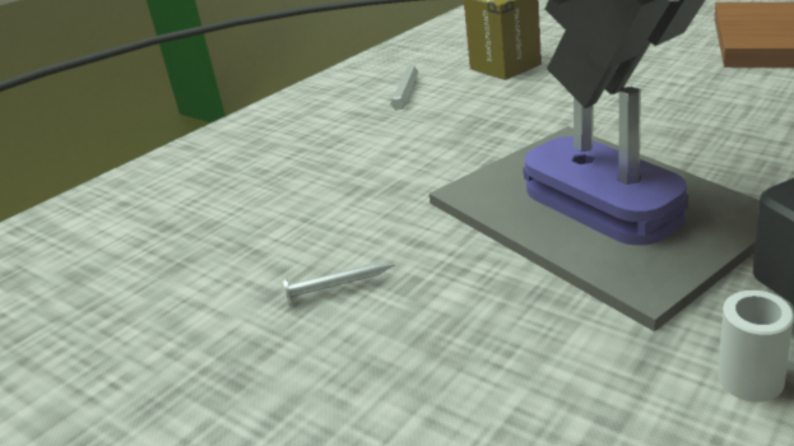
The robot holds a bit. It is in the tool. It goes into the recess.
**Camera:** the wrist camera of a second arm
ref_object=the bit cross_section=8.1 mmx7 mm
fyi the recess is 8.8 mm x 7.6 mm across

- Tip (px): (583, 148)
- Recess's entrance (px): (582, 158)
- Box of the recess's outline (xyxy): [572, 153, 593, 163]
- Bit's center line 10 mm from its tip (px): (583, 124)
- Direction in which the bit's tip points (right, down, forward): [0.01, 0.90, 0.43]
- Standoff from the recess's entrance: 4.5 mm
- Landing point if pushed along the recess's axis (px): (583, 158)
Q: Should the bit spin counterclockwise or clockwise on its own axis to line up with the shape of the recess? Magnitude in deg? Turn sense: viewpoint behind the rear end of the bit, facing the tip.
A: Unclear from this view: probably between 15 deg clockwise and 14 deg counterclockwise. I'd look again from closer, or from another side.
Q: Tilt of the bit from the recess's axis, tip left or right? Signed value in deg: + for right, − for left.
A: -2
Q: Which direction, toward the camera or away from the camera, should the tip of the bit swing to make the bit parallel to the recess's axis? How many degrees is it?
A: Away, 2 deg
